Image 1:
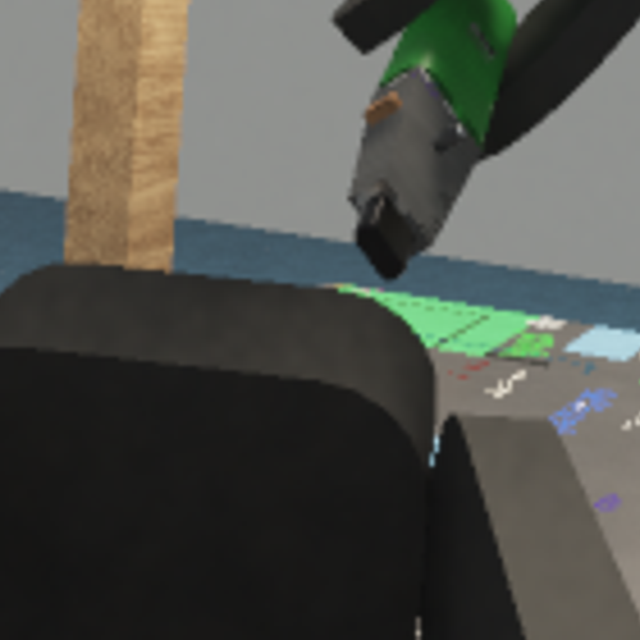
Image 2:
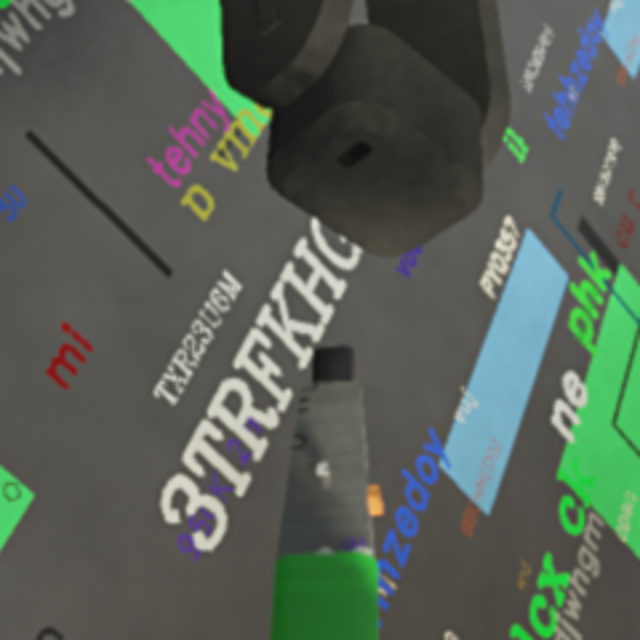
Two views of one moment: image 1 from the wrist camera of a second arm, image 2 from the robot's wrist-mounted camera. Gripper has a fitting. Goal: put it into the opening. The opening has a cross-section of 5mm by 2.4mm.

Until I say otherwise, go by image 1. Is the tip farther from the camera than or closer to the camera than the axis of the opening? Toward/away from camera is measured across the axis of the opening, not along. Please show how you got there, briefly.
Image 1: tip at (378, 253), opening at (333, 389)
Image 2: tip at (333, 352), opening at (354, 154)
Let g be the gap along the axis, d the offset away from image 1's camera, and s the offset to the right in image 1
s ≈ 1.0 mm
In image 1 it looks 10.0 mm out along the axis: 0.37 g - 0.93 d + 0.01 s = 10.0
In image 2 it looks 21.2 mm out along the axis: 0.7 g + 0.58 d - 0.41 s = 21.2
Solving: g = 29.9 mm, d = 1.2 mm
Answer: farther
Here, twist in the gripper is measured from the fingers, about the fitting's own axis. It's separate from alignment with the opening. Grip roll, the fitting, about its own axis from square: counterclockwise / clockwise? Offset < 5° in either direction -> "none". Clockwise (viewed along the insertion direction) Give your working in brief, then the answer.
Across its tip, its midline runs from (360, 226) to (397, 279)
Square in the fingers, that would run from (356, 229) to (401, 276)
So it's rolled about 9° counterclockwise
Answer: counterclockwise
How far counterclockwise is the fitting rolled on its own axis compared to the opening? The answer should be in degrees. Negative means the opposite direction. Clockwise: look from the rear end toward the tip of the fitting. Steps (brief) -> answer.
Across its tip, its midline runs from (360, 226) to (397, 279)
Matched to the opening, that would run from (381, 222) to (376, 283)
So it's rolled about 39° clockwise
Answer: -39
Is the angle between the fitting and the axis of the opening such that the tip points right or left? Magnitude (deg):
left, 3°
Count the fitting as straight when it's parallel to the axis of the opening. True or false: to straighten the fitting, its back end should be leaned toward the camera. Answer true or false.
false
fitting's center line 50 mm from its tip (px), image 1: (455, 48)
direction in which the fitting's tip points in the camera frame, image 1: [-0.25, 0.25, -0.94]
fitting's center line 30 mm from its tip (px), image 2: (326, 584)
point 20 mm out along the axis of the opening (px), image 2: (349, 281)
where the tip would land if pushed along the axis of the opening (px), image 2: (342, 156)
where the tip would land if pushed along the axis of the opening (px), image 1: (346, 411)
